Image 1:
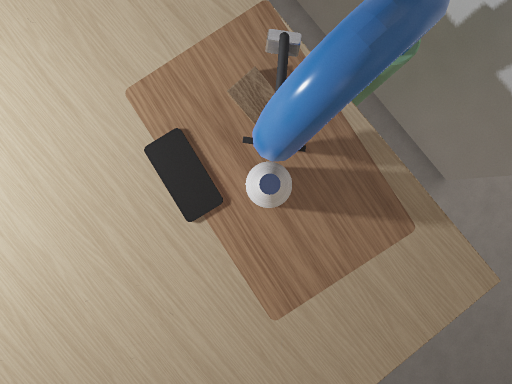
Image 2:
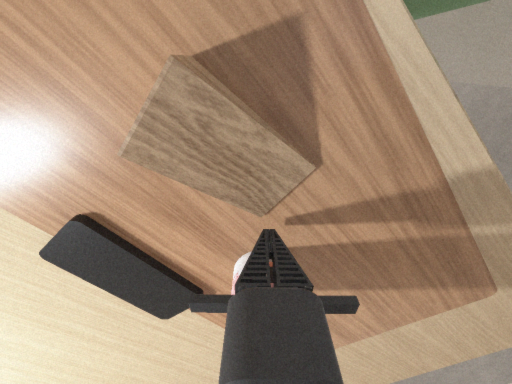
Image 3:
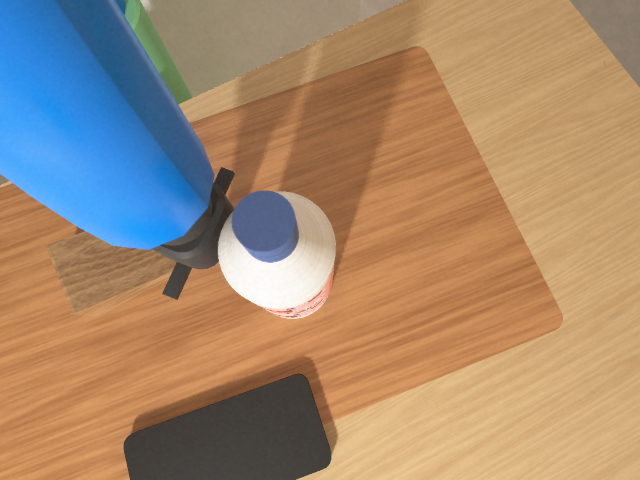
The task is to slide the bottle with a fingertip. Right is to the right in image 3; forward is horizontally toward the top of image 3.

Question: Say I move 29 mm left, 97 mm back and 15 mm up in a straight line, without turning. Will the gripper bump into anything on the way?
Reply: No.
